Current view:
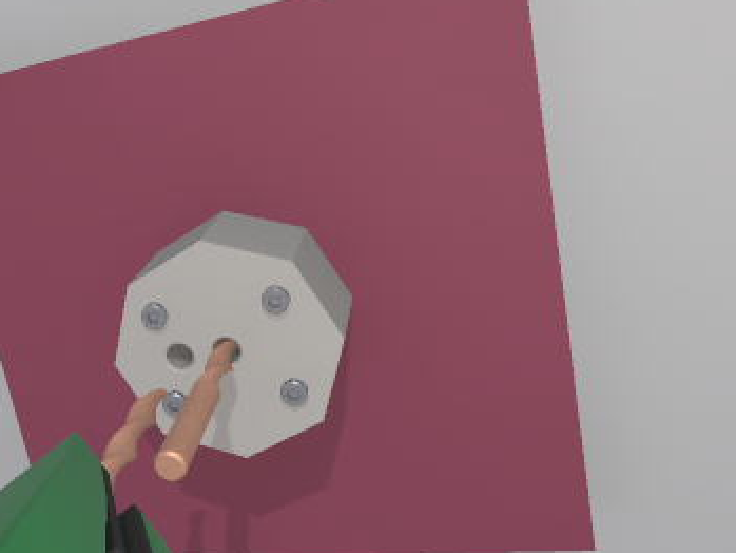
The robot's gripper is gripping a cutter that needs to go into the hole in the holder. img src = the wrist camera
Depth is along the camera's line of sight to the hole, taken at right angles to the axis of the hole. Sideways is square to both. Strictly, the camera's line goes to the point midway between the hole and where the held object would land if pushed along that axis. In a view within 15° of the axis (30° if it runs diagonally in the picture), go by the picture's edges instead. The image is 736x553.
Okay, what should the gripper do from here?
It's lined up and straight, so push it straight in.
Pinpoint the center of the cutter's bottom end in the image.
[155, 397]
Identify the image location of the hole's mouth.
[179, 357]
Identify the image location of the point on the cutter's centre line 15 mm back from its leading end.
[133, 433]
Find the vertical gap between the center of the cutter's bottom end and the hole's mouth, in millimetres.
19.1
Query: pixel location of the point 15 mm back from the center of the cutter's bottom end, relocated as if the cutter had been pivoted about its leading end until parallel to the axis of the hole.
[133, 433]
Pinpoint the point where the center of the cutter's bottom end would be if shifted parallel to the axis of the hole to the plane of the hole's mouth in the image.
[178, 357]
